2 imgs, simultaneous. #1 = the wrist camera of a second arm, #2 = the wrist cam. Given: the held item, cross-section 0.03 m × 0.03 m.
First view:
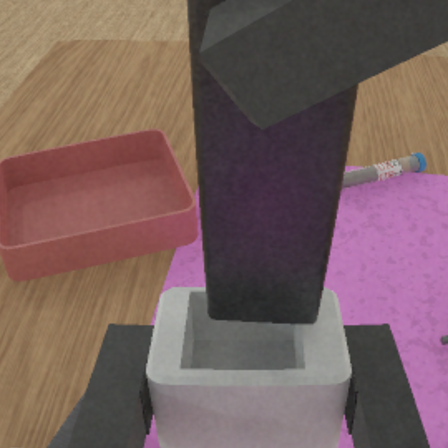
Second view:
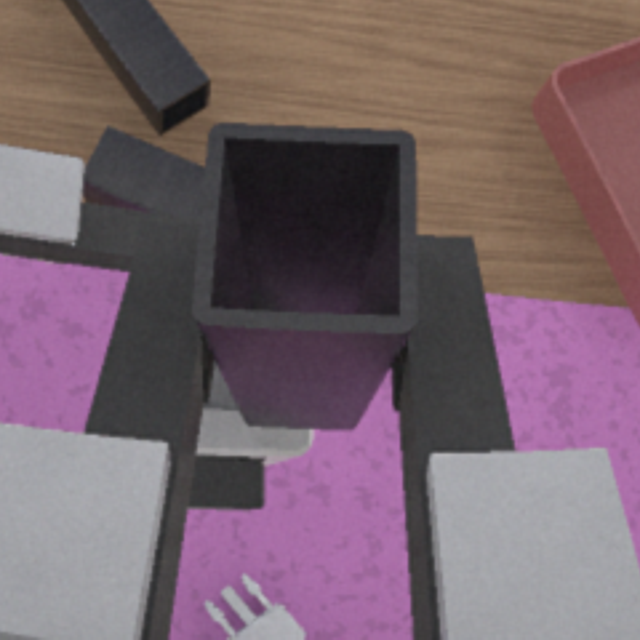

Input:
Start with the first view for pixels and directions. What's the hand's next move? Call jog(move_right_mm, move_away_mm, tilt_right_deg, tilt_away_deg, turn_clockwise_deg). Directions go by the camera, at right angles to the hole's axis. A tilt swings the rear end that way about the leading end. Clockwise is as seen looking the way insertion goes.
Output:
jog(-5.9, -14.8, -1, 16, -3)
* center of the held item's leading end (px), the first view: [264, 278]
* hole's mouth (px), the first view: [243, 327]
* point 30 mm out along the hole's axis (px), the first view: [242, 235]
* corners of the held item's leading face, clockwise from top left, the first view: [217, 236], [315, 241], [317, 325], [206, 319]
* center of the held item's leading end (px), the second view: [302, 374]
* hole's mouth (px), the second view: [243, 354]
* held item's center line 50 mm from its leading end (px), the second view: [304, 336]
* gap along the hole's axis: 6 mm
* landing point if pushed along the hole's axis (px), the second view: [296, 378]
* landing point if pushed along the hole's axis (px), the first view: [264, 293]
